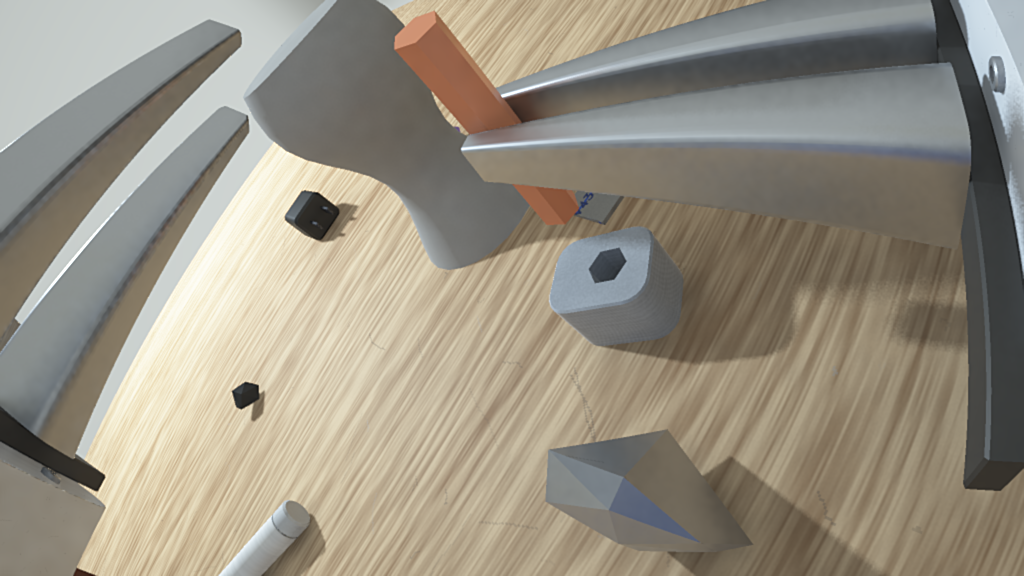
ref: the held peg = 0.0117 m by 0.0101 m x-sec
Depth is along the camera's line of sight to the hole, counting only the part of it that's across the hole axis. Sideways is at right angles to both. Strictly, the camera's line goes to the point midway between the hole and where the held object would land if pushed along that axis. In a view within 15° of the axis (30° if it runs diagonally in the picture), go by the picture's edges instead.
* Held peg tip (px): (560, 209)
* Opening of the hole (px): (607, 265)
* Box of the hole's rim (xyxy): [589, 247, 625, 283]
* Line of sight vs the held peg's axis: 45.0 deg
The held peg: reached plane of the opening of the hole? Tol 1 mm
No
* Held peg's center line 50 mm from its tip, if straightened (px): (438, 81)
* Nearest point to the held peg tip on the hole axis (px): (559, 213)
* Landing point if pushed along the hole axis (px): (607, 260)
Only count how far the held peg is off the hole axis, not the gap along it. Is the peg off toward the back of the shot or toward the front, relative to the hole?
Toward the back
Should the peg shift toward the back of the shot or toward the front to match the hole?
Toward the front
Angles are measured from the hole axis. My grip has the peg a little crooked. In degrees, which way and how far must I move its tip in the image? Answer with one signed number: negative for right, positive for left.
-3.4°
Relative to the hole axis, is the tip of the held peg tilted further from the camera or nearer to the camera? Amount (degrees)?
Further, 9.3 deg
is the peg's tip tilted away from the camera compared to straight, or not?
yes
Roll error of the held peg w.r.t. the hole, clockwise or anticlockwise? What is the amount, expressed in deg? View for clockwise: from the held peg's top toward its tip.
Clockwise, 7.9 deg
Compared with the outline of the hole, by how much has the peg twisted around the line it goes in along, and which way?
Clockwise, 7.9°.
